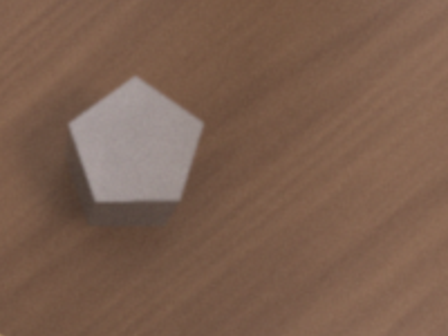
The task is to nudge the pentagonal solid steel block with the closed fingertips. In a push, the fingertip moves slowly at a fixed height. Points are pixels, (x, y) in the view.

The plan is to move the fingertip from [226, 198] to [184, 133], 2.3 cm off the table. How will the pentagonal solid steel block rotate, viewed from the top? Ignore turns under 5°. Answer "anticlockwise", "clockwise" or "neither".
anticlockwise
